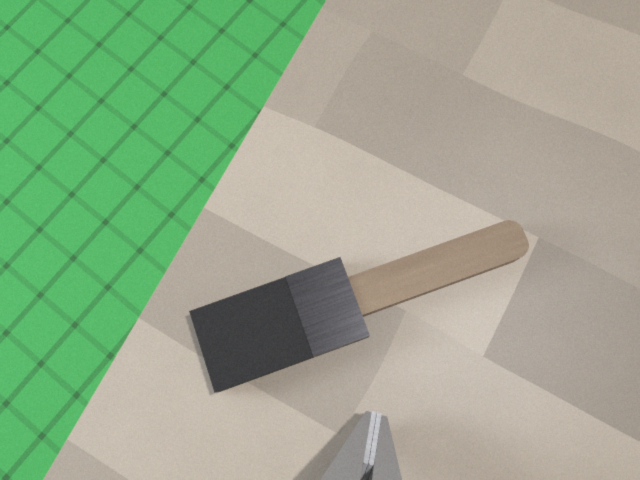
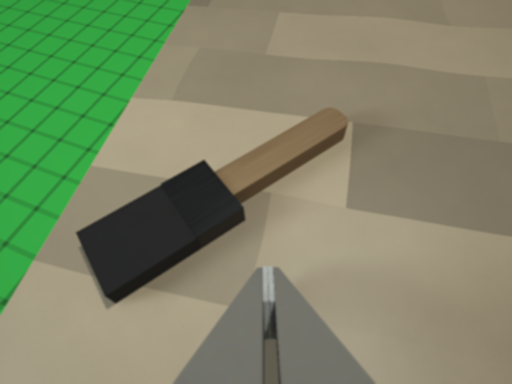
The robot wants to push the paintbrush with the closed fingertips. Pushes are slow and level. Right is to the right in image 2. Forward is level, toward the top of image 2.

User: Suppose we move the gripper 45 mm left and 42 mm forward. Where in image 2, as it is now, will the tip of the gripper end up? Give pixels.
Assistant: (177, 202)

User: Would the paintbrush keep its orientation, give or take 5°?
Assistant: No.

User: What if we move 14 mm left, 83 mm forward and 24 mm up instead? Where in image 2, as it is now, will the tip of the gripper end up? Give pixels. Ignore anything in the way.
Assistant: (237, 109)

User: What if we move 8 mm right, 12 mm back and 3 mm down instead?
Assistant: (289, 314)
